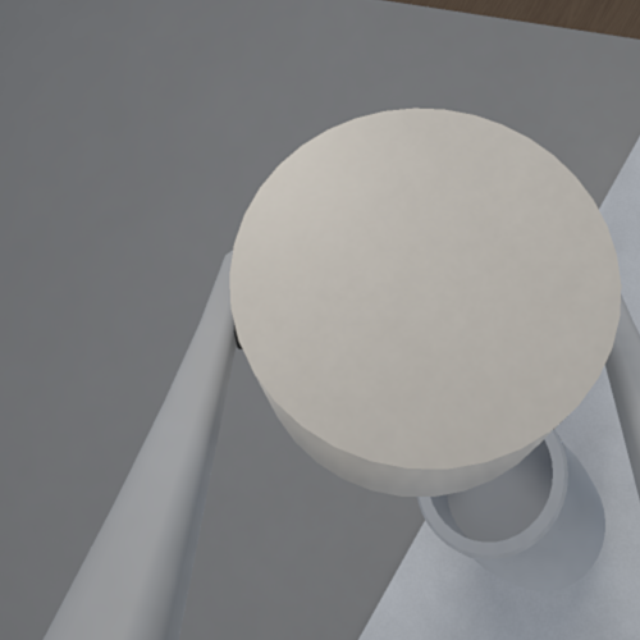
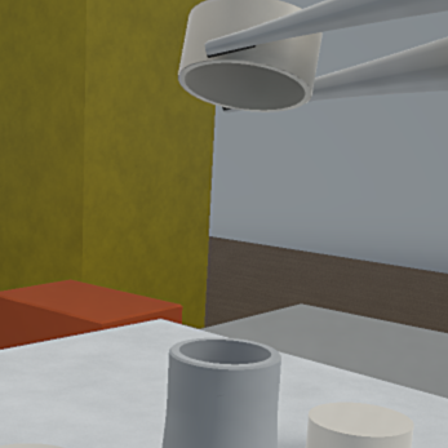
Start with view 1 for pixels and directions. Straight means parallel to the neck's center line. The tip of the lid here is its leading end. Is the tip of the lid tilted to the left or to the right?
The tip is tilted to the left.
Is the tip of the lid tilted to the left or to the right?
The tip is tilted to the left.
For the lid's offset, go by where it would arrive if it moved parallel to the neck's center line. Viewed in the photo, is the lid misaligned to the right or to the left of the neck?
Right
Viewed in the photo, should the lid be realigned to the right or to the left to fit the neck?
Left
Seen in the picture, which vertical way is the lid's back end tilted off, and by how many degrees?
Down, 3.5°
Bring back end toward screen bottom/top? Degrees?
Toward screen top, 3.5°
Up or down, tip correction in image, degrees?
Down 3.5°
